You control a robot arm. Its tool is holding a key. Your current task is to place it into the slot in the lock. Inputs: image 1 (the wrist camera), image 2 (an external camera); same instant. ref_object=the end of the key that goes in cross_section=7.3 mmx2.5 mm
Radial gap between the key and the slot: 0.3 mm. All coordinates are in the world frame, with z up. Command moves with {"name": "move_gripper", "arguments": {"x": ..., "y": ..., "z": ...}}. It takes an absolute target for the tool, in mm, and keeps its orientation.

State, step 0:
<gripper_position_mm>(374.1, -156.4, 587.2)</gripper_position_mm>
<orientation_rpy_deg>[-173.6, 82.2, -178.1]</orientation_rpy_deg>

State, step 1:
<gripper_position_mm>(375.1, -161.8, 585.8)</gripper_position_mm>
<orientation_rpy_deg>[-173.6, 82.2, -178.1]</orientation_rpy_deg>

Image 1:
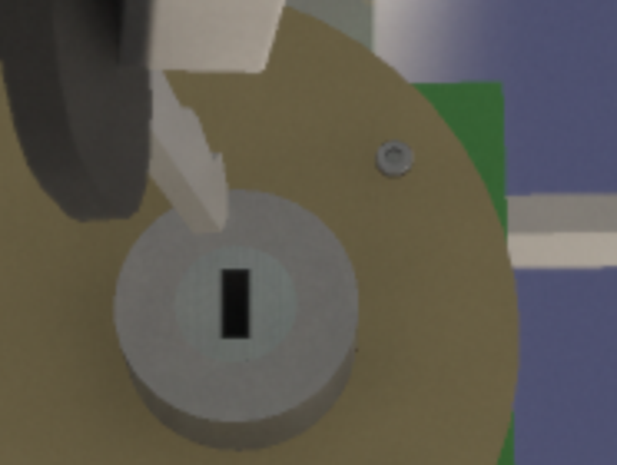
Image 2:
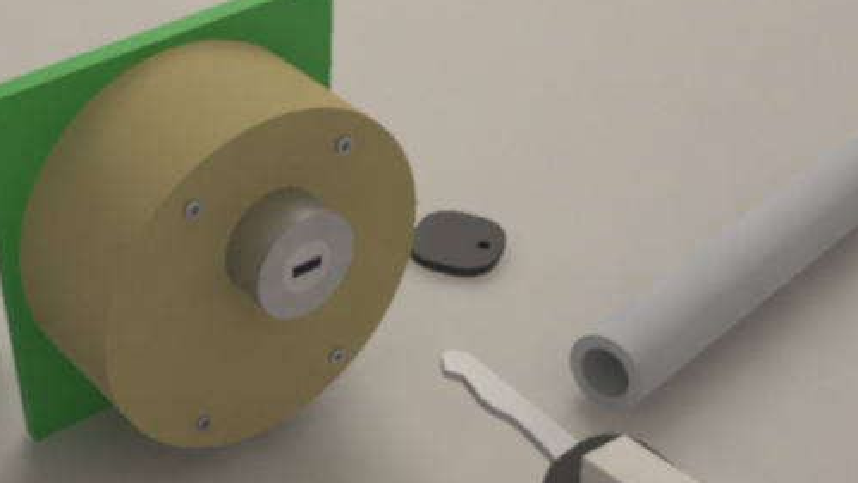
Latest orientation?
[-173.6, 82.2, -178.1]

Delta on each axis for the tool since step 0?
(1.0, -5.4, -1.4)

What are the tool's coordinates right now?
(375.1, -161.8, 585.8)
